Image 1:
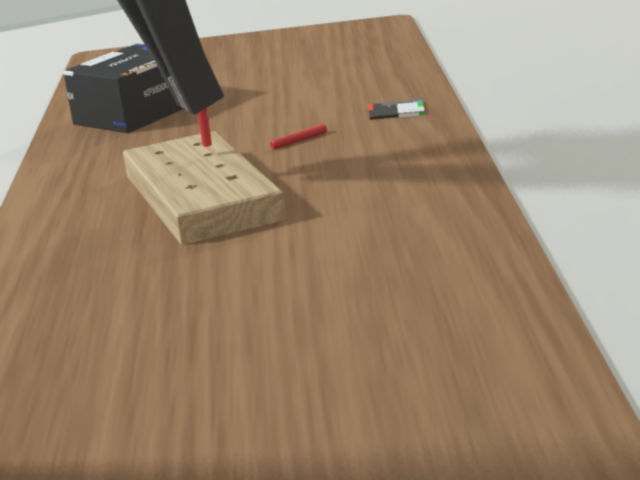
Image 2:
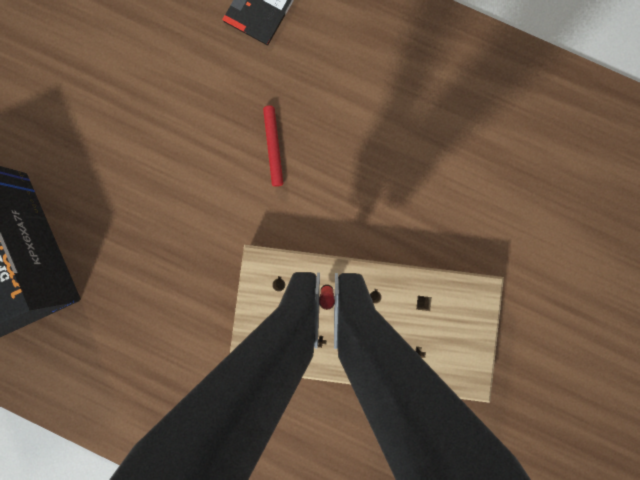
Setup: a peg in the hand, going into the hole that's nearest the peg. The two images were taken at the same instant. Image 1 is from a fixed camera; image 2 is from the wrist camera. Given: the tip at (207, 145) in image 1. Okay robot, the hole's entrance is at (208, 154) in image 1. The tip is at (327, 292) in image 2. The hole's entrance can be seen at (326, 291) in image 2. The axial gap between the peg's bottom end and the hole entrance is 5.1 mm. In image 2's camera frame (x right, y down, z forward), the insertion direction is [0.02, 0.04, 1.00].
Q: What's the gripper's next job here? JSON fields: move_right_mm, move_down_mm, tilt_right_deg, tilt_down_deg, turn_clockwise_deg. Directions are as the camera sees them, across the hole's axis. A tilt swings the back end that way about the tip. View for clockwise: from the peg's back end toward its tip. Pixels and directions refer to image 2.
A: {"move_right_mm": -0.1, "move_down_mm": -0.1, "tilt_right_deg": 0, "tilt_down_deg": 0, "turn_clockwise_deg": 0}
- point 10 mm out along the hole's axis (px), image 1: (206, 136)
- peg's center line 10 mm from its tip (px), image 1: (204, 127)
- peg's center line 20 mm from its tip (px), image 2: (327, 296)
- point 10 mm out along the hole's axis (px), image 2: (326, 293)
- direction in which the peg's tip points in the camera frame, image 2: [0.02, 0.04, 1.00]
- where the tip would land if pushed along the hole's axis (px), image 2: (327, 291)
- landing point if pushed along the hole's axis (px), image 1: (208, 154)
